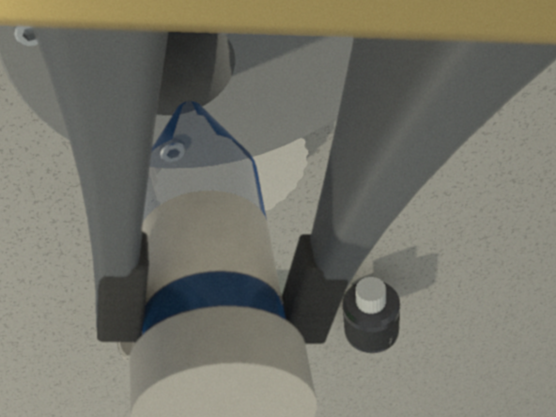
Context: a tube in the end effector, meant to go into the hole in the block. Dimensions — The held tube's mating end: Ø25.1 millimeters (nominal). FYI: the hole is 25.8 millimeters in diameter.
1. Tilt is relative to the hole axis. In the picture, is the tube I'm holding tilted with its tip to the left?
No

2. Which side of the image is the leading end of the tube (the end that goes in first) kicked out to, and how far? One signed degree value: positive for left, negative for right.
-7°

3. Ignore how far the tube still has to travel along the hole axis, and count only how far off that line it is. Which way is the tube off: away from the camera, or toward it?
away

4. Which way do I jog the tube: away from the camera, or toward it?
toward

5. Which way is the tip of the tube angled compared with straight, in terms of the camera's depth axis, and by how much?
Away from the camera, 7°
